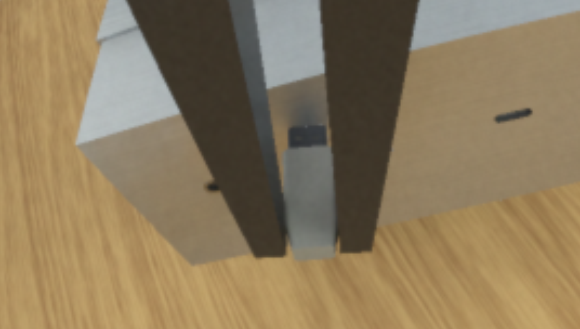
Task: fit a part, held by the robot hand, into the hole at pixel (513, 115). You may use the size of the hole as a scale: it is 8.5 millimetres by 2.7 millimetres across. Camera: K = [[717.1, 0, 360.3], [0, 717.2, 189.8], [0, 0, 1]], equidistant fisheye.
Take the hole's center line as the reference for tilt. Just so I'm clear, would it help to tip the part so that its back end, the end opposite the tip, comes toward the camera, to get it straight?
Yes
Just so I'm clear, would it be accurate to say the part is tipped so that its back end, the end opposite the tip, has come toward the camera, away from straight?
No
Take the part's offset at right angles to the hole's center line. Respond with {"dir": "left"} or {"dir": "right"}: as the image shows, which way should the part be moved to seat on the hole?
{"dir": "right"}
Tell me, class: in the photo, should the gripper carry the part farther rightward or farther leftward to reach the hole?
It should carry it farther rightward.
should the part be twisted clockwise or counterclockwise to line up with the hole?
counterclockwise
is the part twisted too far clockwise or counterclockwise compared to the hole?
clockwise
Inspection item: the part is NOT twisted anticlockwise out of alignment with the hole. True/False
True
